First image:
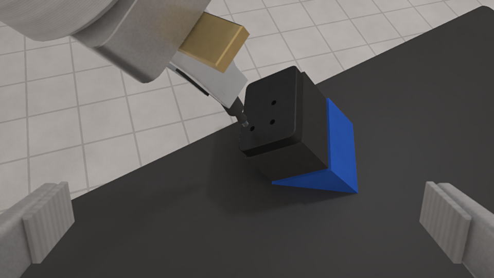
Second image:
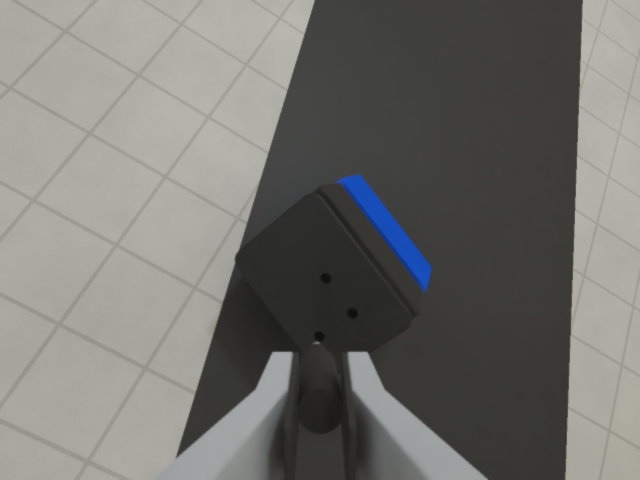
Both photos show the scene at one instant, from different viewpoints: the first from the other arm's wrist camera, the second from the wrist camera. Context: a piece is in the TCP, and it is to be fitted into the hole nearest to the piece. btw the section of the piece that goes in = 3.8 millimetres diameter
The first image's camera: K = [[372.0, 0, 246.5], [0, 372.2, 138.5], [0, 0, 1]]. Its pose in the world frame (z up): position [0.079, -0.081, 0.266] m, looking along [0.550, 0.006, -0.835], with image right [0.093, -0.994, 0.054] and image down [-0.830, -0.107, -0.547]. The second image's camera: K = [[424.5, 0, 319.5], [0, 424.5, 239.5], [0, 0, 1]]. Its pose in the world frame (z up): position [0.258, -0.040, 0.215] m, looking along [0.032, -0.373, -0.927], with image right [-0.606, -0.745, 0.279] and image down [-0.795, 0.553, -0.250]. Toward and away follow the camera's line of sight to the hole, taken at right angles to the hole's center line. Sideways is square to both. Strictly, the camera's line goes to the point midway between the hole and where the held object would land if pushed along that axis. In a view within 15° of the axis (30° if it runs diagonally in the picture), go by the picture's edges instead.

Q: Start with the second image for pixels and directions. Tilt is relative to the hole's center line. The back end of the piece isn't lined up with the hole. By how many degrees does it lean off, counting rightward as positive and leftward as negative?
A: +16°
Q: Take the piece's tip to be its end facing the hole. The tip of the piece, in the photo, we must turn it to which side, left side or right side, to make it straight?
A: right
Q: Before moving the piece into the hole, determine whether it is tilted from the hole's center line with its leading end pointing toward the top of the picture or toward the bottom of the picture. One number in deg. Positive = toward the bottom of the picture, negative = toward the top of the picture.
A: 6
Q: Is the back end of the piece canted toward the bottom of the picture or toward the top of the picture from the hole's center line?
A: up
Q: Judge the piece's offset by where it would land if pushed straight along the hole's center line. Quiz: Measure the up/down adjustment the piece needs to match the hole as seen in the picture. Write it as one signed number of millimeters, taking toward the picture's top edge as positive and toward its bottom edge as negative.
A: +1 mm
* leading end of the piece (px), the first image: (245, 124)
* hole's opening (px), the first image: (252, 128)
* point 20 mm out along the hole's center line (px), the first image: (235, 113)
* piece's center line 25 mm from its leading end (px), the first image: (232, 105)
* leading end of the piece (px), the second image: (316, 346)
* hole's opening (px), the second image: (319, 336)
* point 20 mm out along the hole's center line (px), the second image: (305, 357)
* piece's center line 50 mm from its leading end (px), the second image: (320, 402)
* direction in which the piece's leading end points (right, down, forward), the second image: [-0.02, -0.05, 1.00]
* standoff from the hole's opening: 8 mm
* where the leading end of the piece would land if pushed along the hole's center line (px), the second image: (321, 339)
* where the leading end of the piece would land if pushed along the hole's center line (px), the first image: (252, 130)
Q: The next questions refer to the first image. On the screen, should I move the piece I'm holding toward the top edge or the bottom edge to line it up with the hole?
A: top
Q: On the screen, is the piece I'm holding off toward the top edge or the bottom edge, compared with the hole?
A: bottom
